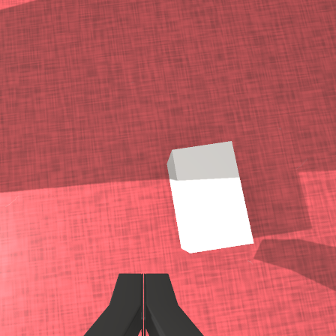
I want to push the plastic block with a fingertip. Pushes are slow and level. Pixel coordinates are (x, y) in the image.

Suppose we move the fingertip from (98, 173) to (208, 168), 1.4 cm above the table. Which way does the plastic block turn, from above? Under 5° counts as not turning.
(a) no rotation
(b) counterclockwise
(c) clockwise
c
